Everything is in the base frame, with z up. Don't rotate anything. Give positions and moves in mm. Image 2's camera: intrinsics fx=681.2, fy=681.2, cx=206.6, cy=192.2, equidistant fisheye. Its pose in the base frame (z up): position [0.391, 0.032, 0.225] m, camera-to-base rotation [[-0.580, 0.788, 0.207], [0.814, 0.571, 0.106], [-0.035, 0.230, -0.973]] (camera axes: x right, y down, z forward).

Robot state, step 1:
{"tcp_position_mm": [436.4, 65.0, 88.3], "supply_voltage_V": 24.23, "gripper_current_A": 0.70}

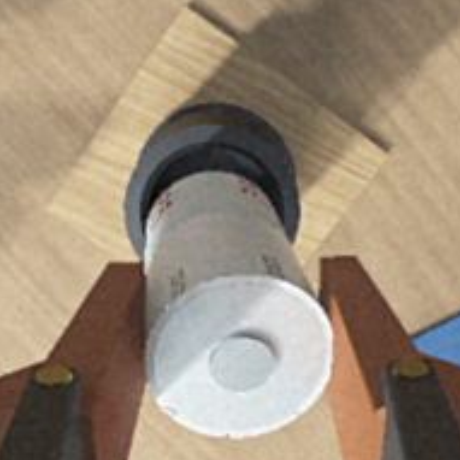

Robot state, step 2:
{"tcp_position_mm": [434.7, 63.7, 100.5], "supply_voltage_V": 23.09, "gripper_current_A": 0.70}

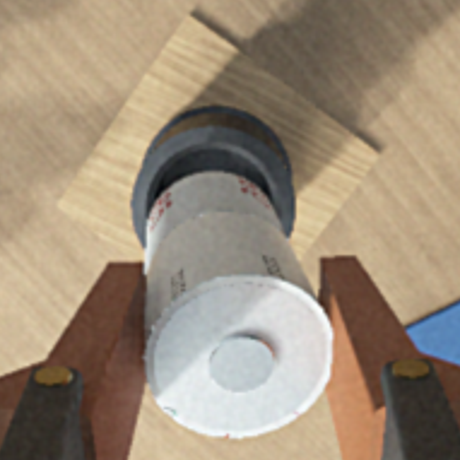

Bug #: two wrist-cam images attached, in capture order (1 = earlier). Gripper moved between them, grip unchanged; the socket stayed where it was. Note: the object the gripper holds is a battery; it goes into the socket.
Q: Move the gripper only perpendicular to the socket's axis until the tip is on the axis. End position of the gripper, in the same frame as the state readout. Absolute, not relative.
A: [434.0, 62.8, 100.5]
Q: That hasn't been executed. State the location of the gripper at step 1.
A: [436.4, 65.0, 88.3]
